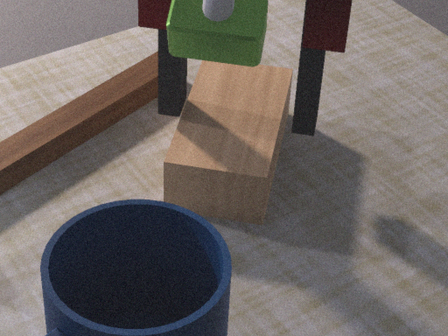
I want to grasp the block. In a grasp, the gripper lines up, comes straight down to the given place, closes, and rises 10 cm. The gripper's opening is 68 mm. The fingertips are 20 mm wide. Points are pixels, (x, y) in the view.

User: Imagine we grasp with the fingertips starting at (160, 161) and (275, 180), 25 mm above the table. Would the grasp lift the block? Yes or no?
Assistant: Yes
